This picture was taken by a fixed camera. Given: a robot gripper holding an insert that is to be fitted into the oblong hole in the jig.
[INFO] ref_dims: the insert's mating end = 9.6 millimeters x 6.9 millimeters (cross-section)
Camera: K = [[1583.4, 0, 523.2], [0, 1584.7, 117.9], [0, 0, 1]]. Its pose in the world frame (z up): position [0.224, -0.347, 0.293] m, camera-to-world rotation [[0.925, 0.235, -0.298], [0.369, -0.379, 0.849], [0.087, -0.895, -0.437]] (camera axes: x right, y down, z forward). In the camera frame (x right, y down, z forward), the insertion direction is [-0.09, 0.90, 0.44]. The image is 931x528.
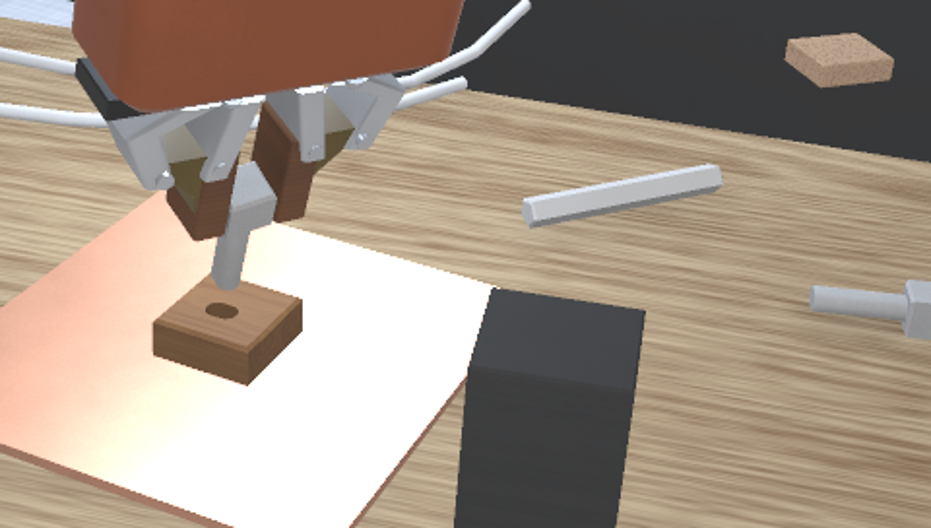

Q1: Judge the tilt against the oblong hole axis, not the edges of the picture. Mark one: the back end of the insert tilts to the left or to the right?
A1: right
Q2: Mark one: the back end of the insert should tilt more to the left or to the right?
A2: left
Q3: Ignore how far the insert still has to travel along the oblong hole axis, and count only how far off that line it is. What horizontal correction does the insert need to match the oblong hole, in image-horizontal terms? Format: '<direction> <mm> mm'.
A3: left 0.9 mm
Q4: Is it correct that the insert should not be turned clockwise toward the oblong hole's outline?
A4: Yes
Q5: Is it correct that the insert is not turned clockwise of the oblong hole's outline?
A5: No
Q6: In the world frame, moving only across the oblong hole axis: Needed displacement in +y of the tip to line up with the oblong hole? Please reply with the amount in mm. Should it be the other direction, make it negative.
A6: +0.4
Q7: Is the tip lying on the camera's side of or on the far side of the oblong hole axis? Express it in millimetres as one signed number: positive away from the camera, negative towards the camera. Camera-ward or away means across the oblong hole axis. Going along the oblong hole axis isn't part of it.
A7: -1.0
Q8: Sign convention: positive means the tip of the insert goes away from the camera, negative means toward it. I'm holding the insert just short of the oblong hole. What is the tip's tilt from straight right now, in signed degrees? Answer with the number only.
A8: 24
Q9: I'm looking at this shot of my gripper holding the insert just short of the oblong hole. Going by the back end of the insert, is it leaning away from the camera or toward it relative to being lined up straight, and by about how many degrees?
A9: Toward the camera, 24°
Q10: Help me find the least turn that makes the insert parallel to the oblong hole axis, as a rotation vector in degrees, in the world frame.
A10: [-17, -18, 0]
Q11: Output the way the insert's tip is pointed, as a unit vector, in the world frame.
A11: [-0.30, 0.29, -0.91]
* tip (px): (225, 276)
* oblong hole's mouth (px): (221, 310)
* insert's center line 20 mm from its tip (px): (233, 235)
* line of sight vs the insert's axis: 34°
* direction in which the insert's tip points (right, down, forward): [-0.25, 0.63, 0.73]
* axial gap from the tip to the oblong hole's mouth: 12.1 mm
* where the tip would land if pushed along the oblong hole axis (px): (225, 312)
